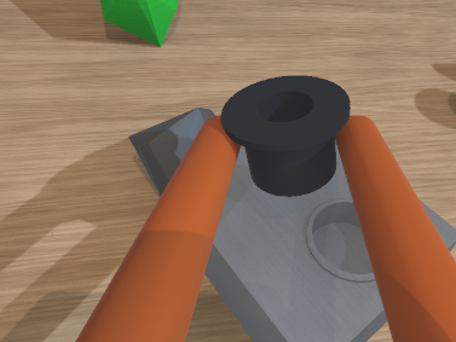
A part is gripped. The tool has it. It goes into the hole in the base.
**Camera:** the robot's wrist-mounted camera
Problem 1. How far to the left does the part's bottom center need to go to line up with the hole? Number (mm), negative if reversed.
-22.3
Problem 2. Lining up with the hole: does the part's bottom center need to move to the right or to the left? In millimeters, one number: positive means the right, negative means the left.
22.3
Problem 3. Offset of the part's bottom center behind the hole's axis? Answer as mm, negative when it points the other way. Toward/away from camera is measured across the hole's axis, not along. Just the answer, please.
3.1
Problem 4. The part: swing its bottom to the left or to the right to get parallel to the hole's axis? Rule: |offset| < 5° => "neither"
Left
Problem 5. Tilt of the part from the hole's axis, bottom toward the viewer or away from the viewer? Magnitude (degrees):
4° toward
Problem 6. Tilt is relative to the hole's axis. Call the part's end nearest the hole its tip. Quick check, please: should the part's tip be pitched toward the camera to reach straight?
No
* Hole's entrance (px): [352, 235]
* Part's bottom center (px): [293, 166]
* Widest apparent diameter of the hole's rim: 85 px
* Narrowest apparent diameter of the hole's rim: 68 px
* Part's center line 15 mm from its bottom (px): [287, 122]
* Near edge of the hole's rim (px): [346, 271]
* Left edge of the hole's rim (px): [313, 223]
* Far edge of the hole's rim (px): [358, 203]
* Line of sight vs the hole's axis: 36°
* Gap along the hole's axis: 19.1 mm
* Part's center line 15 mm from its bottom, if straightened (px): [299, 127]
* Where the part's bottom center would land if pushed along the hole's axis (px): [285, 206]
